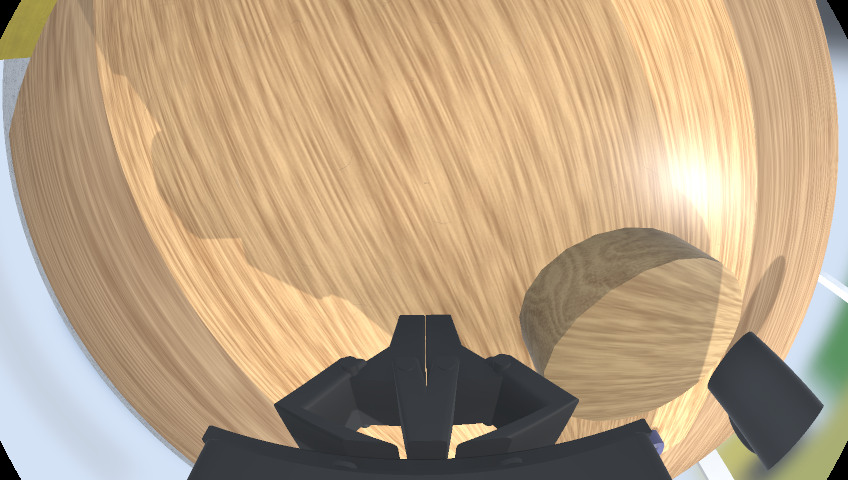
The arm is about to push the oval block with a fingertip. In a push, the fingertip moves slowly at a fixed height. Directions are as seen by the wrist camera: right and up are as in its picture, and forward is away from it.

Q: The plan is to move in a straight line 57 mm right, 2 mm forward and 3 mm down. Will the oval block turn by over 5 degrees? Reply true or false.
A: false
